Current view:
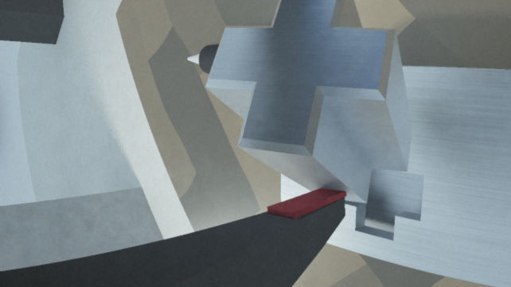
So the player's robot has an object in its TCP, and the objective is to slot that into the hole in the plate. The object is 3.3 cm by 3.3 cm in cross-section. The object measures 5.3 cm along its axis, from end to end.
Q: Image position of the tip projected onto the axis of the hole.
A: (332, 207)
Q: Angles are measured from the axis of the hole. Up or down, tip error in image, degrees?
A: Down 15.1°
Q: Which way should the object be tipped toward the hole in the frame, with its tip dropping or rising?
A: rising
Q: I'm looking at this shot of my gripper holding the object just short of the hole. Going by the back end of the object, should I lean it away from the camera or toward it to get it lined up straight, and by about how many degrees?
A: Away from the camera, 27.0°
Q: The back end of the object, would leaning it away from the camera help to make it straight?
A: Yes
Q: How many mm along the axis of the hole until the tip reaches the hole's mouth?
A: 28 mm
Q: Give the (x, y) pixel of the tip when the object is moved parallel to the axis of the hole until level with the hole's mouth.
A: (396, 137)
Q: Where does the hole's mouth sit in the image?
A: (376, 189)
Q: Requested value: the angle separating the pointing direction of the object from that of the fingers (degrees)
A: 28.4
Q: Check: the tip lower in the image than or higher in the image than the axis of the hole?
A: Higher
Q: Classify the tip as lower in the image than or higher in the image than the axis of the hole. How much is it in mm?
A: 16 mm higher
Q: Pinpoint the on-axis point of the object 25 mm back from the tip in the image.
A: (332, 114)
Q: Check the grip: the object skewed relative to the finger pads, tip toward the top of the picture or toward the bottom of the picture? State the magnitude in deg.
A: 23.4° down
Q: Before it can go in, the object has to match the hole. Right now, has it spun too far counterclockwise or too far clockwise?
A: counterclockwise
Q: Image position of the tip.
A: (353, 144)
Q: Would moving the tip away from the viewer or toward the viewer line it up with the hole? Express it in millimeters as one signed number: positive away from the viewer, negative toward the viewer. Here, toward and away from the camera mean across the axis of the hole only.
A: 14
